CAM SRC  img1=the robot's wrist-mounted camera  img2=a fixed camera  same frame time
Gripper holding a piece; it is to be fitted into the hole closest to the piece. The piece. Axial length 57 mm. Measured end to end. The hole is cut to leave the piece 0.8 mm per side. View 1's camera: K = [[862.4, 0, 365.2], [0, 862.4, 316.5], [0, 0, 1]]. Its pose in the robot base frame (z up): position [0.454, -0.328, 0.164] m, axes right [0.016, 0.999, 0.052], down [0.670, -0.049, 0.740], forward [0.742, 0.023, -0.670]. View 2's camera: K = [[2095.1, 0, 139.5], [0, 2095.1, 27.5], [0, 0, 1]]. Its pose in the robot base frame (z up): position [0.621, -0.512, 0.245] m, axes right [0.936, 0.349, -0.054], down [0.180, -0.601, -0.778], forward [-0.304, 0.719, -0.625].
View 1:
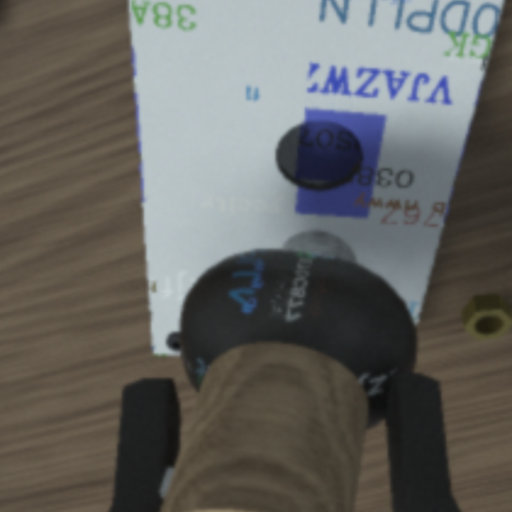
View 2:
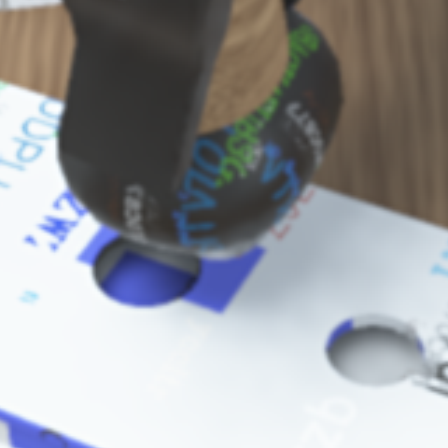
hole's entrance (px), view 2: (146, 267)
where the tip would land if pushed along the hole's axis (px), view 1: (317, 208)

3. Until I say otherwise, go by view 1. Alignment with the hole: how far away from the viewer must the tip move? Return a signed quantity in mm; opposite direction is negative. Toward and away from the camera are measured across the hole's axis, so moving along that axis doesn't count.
-11.4

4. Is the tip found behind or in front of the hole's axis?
behind
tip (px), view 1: (318, 259)
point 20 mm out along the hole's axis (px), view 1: (321, 237)
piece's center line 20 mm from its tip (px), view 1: (298, 345)

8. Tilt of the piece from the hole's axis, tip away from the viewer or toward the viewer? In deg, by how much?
3° away

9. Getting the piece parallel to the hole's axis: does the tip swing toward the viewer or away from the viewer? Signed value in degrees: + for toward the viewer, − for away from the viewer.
+3
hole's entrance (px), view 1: (319, 156)
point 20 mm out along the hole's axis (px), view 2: (138, 155)
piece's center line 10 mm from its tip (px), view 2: (211, 169)
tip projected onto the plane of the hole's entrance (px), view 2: (225, 291)

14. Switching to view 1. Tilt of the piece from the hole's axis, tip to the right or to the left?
right

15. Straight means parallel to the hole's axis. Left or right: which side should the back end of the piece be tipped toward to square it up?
Right
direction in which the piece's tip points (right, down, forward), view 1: [0.11, -0.70, 0.71]
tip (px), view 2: (222, 219)
